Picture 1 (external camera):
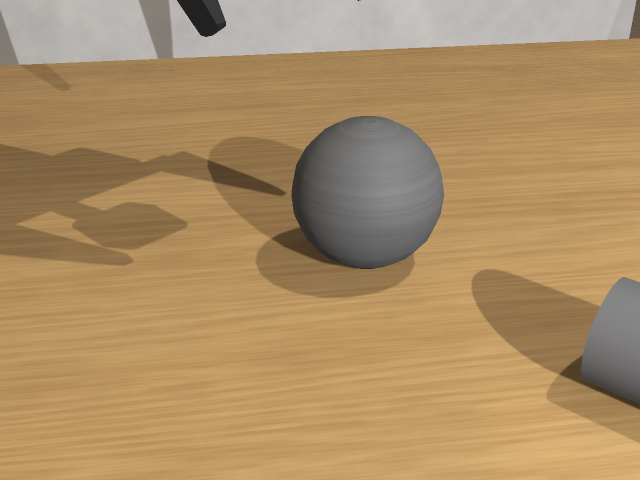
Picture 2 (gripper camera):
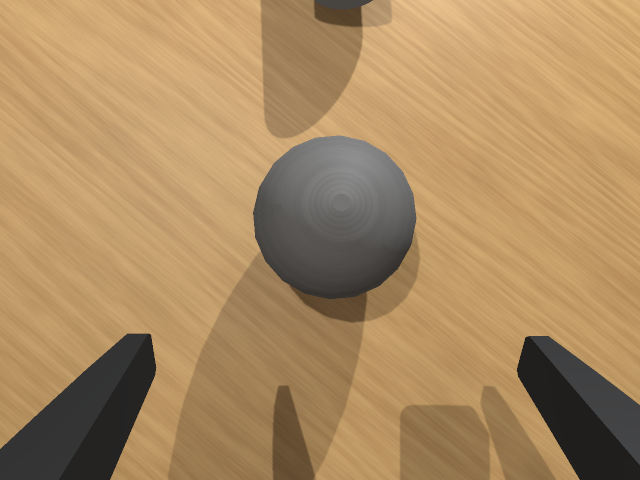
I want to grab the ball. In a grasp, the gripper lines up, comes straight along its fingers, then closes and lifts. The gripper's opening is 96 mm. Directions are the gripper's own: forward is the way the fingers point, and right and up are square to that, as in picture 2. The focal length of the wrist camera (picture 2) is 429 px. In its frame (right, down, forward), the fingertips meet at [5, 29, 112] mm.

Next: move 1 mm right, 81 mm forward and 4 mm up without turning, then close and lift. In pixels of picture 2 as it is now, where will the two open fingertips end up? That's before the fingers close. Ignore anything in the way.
[216, 222] and [439, 226]

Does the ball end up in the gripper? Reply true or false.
true

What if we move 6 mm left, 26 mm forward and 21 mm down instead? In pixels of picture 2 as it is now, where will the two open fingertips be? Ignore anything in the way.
[168, 350] and [454, 352]

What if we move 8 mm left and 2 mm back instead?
[118, 357] and [495, 359]
